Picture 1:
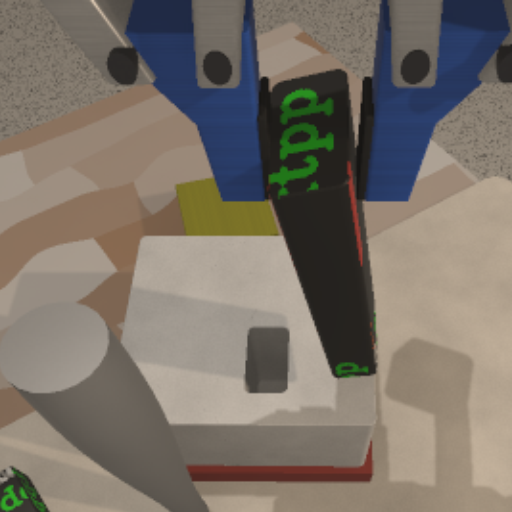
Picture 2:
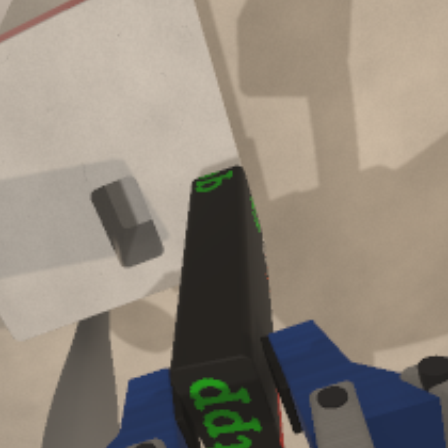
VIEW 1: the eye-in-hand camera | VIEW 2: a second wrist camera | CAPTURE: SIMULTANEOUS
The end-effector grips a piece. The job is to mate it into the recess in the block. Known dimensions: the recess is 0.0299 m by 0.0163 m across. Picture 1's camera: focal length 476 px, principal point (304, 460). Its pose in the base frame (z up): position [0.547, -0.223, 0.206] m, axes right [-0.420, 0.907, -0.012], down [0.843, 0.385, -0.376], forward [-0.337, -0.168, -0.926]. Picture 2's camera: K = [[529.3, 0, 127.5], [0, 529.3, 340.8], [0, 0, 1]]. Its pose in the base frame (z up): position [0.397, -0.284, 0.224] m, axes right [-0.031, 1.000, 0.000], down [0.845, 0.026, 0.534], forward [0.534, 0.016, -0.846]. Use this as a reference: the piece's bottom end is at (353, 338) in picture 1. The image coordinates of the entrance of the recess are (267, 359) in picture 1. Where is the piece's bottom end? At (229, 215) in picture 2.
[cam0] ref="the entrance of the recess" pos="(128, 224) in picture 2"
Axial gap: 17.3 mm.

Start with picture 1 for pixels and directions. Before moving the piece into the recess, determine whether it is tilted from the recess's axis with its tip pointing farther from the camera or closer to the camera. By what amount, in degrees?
farther, 6.1 deg
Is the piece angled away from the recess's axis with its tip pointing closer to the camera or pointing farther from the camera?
farther
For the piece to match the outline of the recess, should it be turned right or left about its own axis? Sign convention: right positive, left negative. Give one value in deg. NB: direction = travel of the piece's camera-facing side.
0.0
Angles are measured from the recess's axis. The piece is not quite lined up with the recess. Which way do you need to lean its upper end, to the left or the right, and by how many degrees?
To the right, 11.3°
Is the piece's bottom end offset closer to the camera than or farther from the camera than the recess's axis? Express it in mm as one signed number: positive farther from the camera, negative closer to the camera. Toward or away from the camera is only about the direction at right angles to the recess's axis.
-4
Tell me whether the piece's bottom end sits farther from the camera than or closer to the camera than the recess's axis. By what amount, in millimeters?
closer, 4 mm
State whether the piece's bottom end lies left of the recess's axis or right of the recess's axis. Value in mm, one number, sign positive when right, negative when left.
31
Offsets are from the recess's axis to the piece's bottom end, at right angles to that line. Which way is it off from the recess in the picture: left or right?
Right
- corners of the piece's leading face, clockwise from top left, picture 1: (330, 304), (374, 299), (378, 375), (331, 379)
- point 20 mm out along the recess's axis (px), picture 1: (262, 325)
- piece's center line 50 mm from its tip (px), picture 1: (331, 235)
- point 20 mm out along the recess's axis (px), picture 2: (128, 246)
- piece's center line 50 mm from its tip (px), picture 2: (229, 321)
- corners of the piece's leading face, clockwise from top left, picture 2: (189, 180), (242, 162), (266, 248), (218, 261)
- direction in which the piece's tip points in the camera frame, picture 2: [0.14, -0.67, 0.73]
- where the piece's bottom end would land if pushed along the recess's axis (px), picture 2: (220, 197)
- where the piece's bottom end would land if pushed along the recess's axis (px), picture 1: (349, 366)
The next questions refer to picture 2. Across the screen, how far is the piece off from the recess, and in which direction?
32 mm to the right
